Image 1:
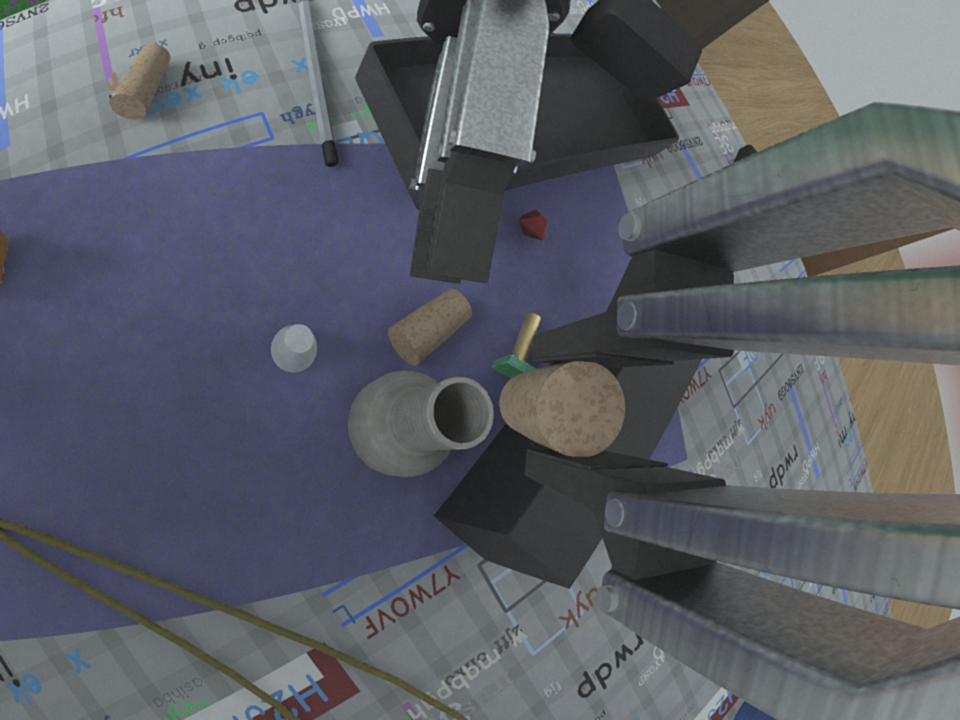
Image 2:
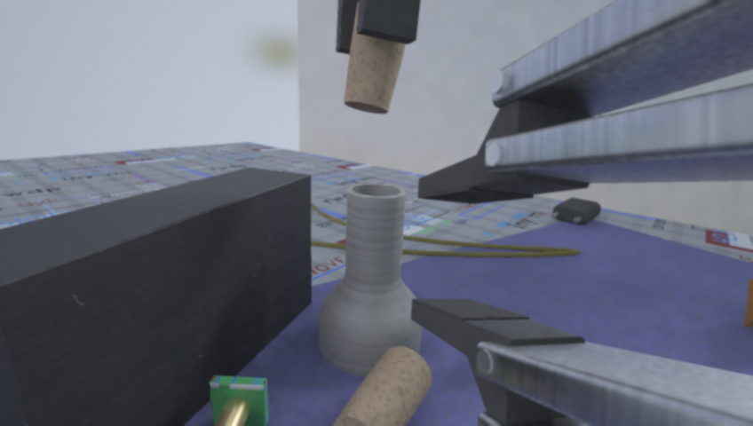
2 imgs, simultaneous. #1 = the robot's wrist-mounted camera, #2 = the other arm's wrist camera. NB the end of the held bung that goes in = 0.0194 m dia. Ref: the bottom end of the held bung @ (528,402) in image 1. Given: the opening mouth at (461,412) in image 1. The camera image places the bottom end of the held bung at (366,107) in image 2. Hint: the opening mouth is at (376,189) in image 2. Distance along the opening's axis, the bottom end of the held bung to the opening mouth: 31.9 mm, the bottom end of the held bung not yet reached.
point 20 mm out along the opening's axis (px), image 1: (490,406)
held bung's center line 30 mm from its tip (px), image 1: (571,408)
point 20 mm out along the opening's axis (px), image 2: (378,140)
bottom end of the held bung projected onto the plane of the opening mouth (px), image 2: (363,190)
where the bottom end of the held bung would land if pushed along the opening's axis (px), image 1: (477,412)
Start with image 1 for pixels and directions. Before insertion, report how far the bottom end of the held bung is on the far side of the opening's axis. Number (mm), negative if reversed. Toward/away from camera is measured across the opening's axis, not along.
5.7
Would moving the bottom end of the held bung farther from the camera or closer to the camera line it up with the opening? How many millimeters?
closer, 5.7 mm
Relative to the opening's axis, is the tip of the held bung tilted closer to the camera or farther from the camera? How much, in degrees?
farther, 14.5°
